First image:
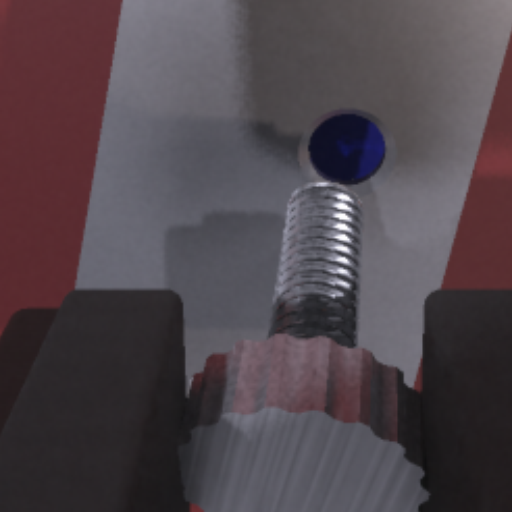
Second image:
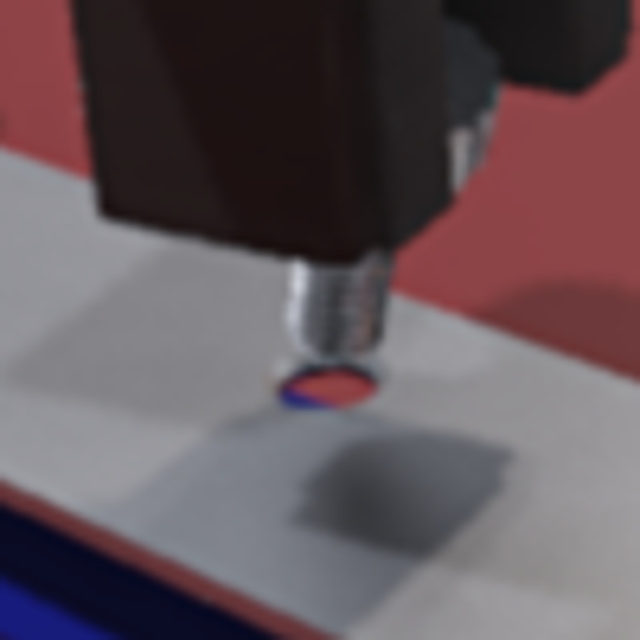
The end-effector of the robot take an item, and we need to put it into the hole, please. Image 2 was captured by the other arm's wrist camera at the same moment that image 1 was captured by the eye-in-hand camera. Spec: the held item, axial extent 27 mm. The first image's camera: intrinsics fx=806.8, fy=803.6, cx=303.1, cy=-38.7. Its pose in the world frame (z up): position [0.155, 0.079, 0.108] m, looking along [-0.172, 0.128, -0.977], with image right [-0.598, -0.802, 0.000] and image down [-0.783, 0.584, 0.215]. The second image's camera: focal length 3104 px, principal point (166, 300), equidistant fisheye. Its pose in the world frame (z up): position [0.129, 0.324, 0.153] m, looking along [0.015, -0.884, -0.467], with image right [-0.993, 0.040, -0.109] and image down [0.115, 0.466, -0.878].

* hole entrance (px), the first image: (347, 154)
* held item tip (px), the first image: (325, 206)
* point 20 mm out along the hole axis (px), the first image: (359, 257)
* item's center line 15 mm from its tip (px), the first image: (313, 335)
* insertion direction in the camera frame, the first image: [0.00, -0.21, 0.98]
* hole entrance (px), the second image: (326, 377)
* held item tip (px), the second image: (334, 333)
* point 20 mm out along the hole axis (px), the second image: (305, 161)
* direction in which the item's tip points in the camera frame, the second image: [-0.08, 0.74, 0.67]
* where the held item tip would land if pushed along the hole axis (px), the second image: (340, 398)
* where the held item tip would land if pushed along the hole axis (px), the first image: (324, 178)
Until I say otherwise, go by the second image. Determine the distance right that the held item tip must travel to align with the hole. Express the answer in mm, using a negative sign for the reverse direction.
-1
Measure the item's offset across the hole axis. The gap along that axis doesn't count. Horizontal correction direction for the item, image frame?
left
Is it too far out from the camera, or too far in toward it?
Too far in toward the camera, 4 mm.
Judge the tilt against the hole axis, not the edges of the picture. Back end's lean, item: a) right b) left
a
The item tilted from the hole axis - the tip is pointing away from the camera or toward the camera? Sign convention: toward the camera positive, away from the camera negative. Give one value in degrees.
-14
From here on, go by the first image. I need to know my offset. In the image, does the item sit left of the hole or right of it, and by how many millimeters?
Left of it, 3 mm
